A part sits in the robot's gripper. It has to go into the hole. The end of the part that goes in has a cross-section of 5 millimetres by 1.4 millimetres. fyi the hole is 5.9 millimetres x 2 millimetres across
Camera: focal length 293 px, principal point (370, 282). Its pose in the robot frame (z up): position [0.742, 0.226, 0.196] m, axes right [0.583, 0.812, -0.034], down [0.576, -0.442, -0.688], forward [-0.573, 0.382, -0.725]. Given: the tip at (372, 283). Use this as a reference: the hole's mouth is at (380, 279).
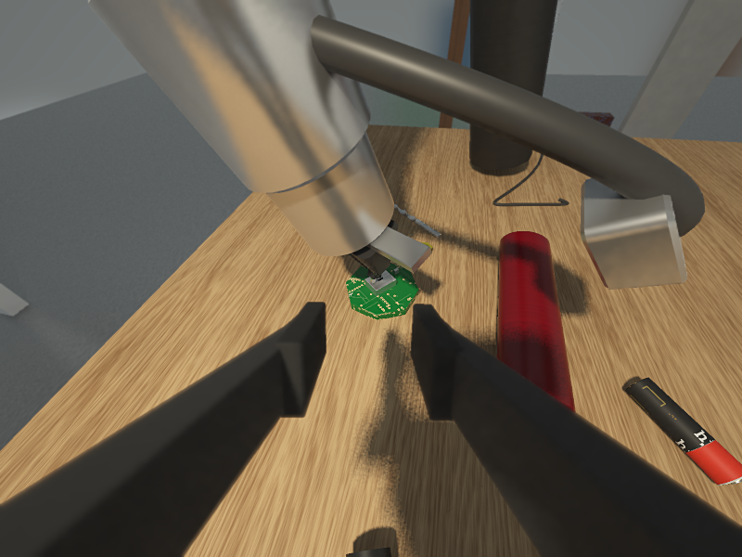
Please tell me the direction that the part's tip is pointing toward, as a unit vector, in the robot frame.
[0.16, -0.36, -0.92]

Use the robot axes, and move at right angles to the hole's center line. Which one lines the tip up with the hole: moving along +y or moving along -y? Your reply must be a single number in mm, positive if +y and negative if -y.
7.6

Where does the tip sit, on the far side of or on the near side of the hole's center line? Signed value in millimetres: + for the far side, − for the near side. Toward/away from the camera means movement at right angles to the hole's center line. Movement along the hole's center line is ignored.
-4.9

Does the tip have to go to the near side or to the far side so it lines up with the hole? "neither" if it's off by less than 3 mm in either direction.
Far side

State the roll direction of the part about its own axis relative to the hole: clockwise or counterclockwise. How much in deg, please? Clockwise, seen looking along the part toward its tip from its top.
Can't tell exactly from this view: somewhere between 24° clockwise and 26° counterclockwise. A closer look or another angle would help.

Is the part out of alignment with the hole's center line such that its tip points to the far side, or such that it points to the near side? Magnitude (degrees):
Can't tell exactly from this view: somewhere between 31° to the near side and 2° to the far side. A closer look or another angle would help.

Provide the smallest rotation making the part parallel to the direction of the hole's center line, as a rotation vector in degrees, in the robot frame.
[21, 9, 0]

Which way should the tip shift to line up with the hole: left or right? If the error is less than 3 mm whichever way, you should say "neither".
Right

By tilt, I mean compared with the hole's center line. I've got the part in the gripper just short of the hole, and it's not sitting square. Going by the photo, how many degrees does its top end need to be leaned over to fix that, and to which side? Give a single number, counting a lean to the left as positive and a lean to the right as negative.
11°

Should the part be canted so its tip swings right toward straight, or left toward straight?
Right
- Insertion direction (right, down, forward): [0.03, 0.69, 0.73]
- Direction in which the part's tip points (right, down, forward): [-0.17, 0.88, 0.44]
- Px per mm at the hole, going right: 1.3
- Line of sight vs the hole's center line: 44°
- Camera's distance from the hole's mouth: 22.7 cm
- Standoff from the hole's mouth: 0.8 mm
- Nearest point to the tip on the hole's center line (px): (380, 278)
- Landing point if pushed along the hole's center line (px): (372, 283)
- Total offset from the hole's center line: 7.6 mm
